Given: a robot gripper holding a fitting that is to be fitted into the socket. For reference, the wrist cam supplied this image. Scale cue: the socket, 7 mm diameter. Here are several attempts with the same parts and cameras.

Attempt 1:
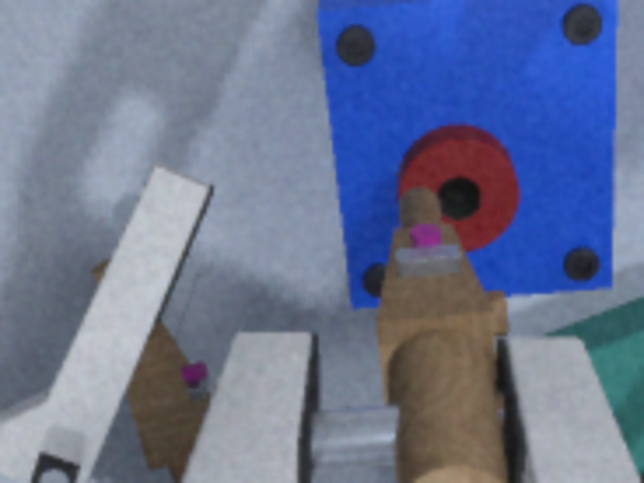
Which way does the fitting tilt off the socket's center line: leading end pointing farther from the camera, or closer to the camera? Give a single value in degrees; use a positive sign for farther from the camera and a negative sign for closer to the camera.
-4.0
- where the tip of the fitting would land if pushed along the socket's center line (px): (418, 200)

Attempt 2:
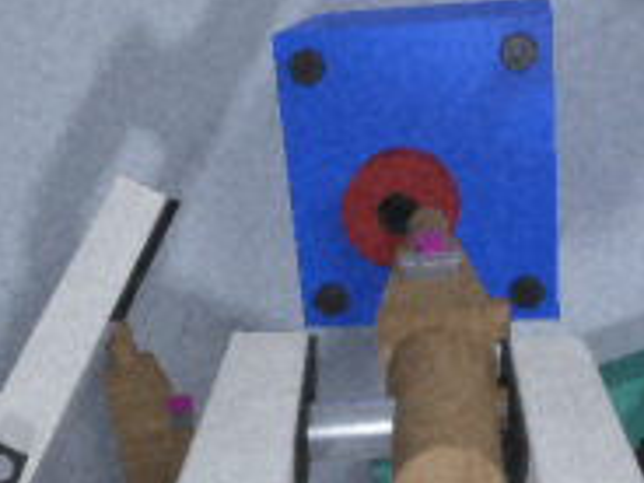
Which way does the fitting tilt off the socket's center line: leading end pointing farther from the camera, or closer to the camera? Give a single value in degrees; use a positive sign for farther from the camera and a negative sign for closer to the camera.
-4.5
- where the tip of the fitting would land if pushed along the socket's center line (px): (430, 217)

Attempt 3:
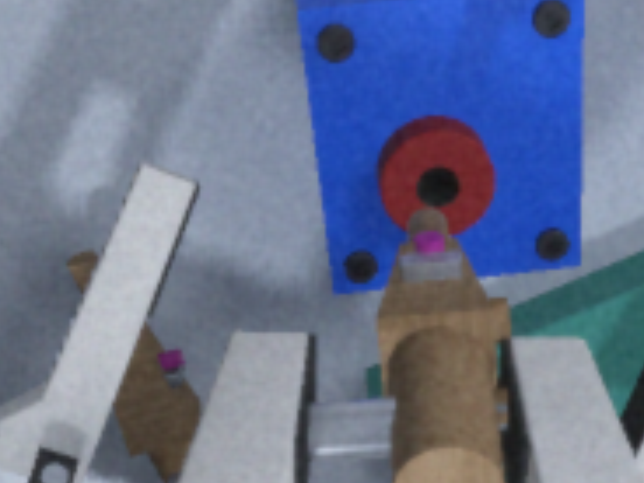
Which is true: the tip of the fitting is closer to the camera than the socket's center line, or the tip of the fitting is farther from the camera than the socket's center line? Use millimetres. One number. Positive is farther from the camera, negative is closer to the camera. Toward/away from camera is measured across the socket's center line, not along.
1.7
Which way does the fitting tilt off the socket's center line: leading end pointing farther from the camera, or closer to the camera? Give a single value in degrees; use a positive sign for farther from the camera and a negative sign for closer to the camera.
4.1
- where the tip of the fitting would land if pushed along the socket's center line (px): (421, 202)

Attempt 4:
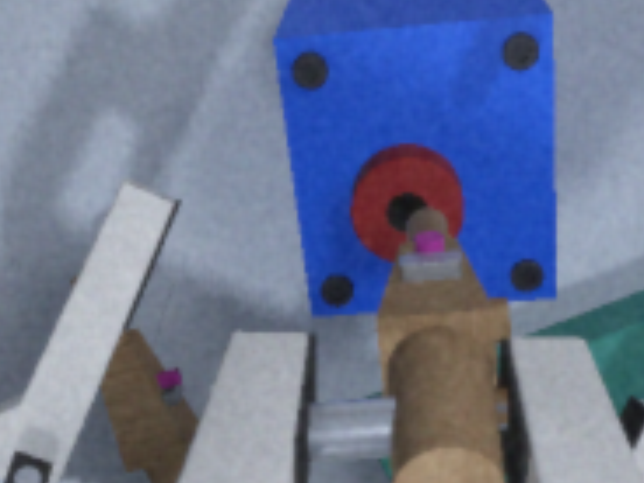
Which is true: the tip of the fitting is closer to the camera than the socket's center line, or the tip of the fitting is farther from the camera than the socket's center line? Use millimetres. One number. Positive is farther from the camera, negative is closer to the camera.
-2.0
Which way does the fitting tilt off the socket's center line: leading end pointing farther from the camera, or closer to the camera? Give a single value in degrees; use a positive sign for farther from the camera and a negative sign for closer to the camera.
0.0
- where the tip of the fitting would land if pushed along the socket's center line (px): (425, 201)

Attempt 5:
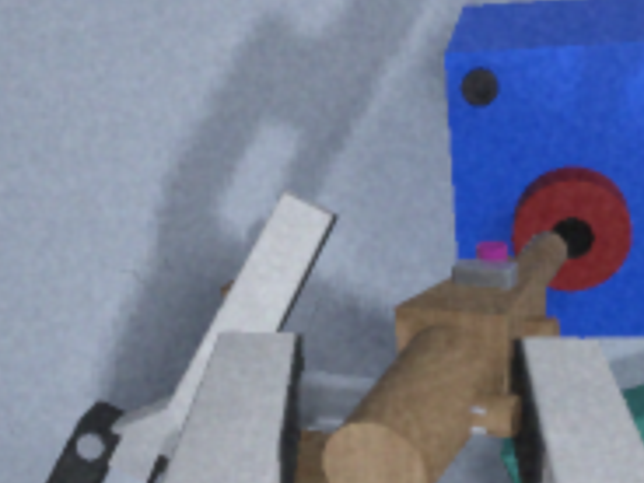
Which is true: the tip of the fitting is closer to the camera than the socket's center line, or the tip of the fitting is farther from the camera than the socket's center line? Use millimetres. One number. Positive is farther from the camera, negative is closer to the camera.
-0.7
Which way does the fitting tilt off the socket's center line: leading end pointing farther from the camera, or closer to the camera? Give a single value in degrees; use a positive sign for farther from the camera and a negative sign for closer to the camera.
3.5
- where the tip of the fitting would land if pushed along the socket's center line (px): (548, 235)

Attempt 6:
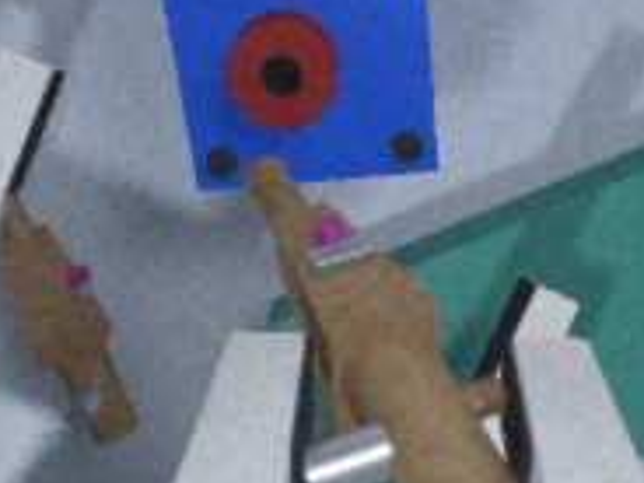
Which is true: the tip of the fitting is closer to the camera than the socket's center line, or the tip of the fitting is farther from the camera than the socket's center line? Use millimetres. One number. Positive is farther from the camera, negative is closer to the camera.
6.6
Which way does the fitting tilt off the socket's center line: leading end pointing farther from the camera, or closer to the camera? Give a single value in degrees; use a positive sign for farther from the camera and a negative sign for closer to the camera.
-5.0
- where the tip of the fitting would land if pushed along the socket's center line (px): (281, 115)

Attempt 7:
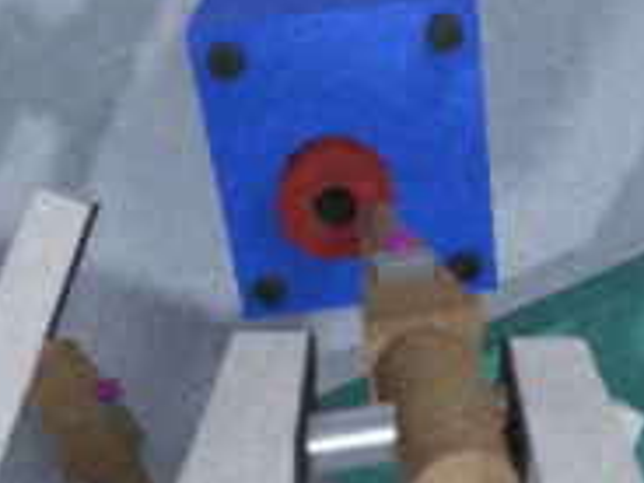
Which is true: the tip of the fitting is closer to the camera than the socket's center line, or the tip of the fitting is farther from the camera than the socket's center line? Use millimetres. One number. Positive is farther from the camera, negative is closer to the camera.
0.6
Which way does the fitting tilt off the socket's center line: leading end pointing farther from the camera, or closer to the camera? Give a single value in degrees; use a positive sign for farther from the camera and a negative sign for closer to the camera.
-1.1
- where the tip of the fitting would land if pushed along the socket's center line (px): (376, 209)

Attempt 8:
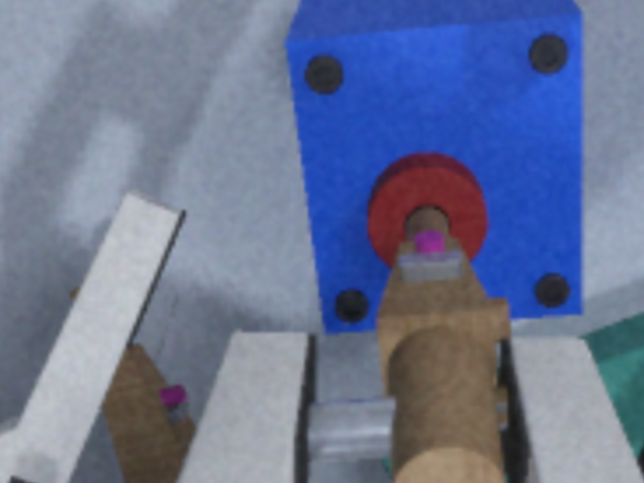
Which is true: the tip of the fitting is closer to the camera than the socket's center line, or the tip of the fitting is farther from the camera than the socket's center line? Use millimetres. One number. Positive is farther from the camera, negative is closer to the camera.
0.0
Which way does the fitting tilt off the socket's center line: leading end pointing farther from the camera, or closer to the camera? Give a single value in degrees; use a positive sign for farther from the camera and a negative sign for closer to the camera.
0.0
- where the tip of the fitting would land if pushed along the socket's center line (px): (427, 225)
